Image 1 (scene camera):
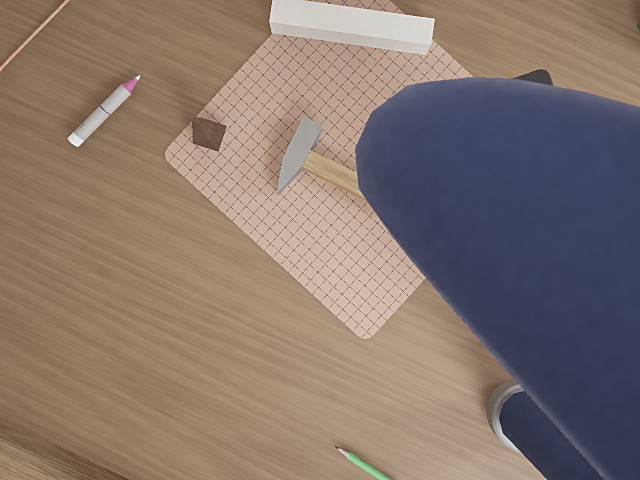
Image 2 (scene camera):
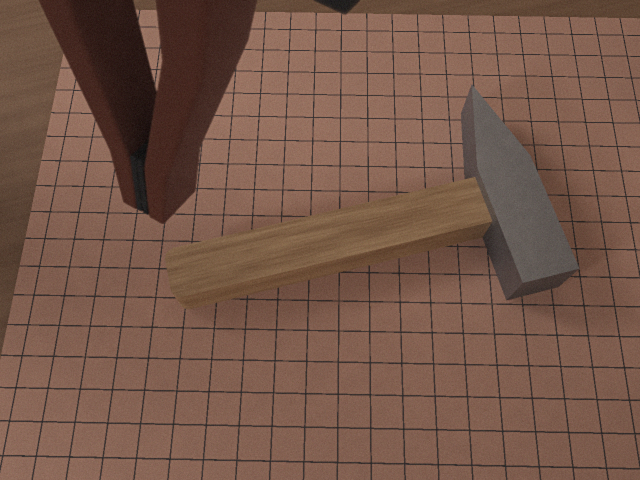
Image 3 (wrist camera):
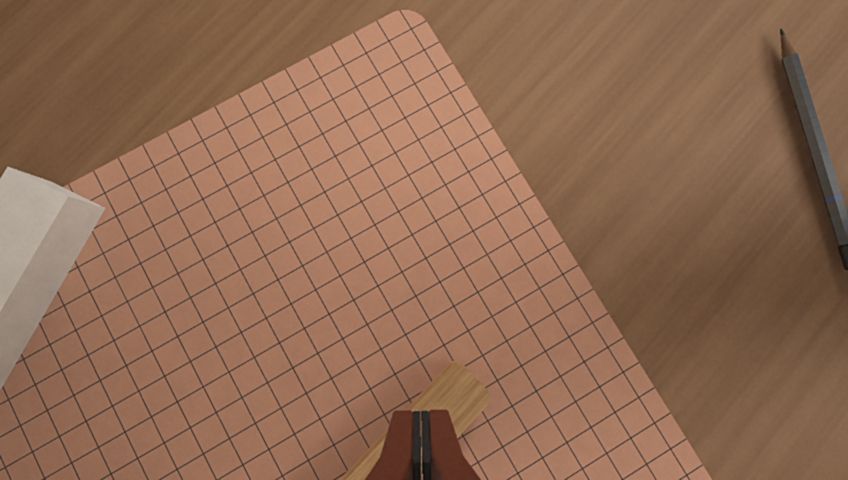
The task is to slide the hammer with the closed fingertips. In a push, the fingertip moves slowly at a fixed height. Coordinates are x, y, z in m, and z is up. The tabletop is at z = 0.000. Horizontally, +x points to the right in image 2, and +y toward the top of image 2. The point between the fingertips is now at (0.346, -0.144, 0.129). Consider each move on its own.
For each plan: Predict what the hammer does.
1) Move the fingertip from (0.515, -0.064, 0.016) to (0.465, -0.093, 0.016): It slides, and turns counterclockwise by about 30° (seen from above).
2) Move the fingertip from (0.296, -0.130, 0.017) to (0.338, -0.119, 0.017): It slides along with almost no turn.
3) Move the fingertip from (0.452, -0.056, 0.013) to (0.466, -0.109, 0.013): It slides, and turns counterclockwise by about 20° (seen from above).
